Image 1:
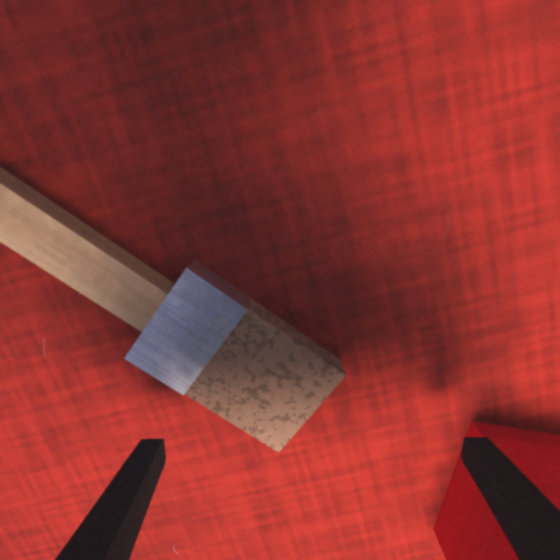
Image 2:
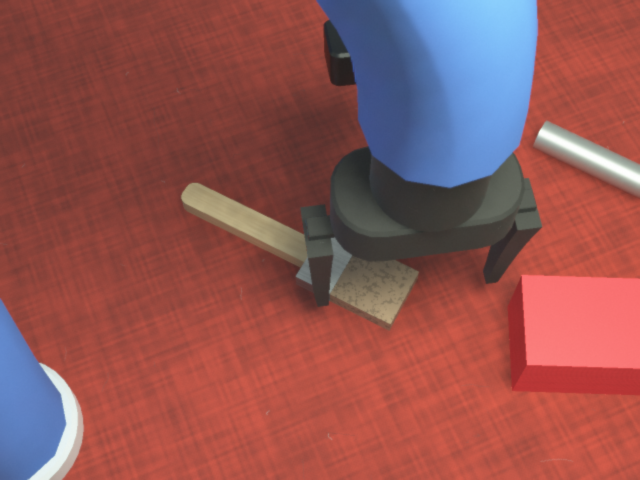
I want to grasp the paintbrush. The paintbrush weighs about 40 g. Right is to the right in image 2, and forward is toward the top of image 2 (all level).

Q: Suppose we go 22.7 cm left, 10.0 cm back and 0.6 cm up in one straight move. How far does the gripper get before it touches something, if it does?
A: All the way
